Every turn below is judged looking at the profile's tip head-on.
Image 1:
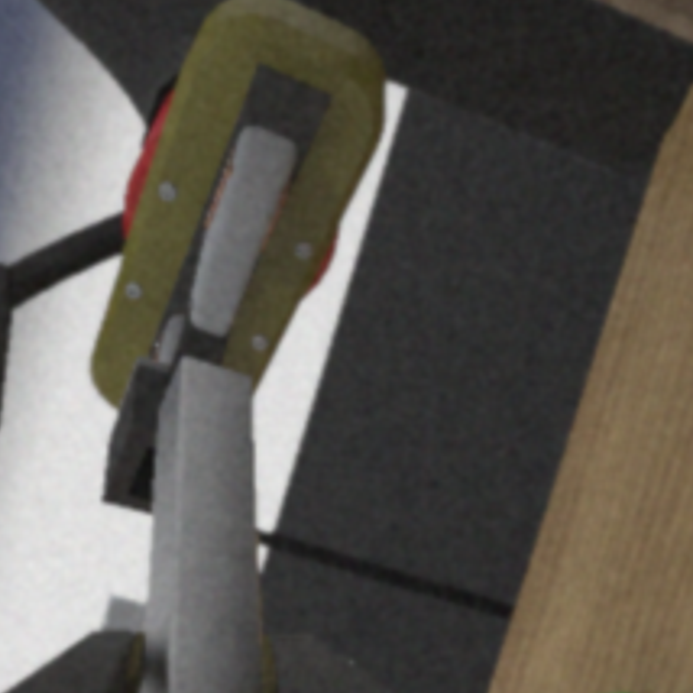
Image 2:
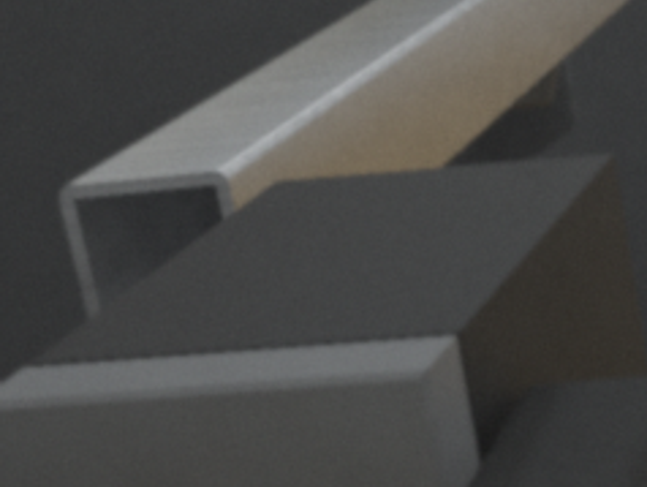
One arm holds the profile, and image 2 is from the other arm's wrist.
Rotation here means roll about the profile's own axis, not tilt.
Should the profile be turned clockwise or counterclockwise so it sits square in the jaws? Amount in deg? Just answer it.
20° clockwise
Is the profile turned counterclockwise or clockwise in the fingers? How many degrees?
20° counterclockwise
